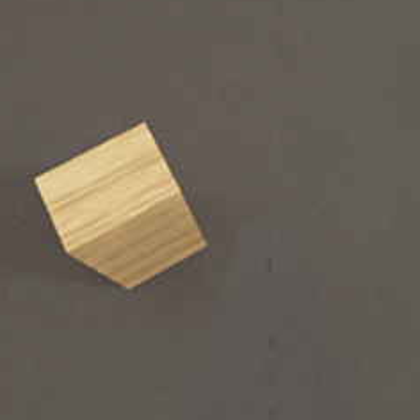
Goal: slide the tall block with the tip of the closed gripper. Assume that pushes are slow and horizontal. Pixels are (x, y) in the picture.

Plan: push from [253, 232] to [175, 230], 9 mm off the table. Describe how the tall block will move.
It slides along with almost no turn.
